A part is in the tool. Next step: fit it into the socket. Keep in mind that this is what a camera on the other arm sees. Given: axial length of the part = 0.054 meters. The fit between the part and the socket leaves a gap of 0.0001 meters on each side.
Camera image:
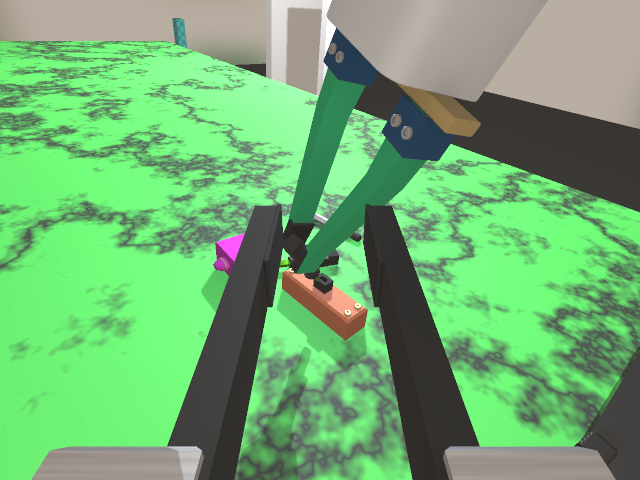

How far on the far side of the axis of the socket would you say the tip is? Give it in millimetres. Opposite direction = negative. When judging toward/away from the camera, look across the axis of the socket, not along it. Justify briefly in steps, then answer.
Tip at (316, 278), socket at (323, 279)
Gap along the axis ≈ 1.7 mm
Pushed straight in, it lands at (316, 280)
Its miss has a component of 1.7 px to the near side
Scale that way ≈ 0.89 px/mm
Offset = 1.7 / 0.89 = 1.9 mm
Answer: -1.9
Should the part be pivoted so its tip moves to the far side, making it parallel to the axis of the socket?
No
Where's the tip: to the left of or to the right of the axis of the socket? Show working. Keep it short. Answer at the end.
Tip at (316, 278), socket at (323, 279)
Gap along the axis ≈ 1.7 mm
Pushed straight in, it lands at (316, 280)
Its miss has a component of 7.4 px left
Scale that way ≈ 1.39 px/mm
Offset = 7.4 / 1.39 = 5.3 mm
Answer: Left
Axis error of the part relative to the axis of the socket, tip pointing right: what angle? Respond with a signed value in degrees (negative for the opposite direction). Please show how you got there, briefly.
Tip at (316, 278)
50 mm back along its center line: (294, 246)
If it were straight, that would be at (321, 217)
The difference has a component of 23.7 px left
At about 1.61 px/mm, that's 23.7 / 1.61 = 14.7 mm
Its rear end leans asin(14.7 / 50) = 17° that way, so its tip points right
Answer: 17
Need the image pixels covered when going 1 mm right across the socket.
1.4
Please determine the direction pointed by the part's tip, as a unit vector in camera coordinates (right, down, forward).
[0.25, 0.47, 0.85]
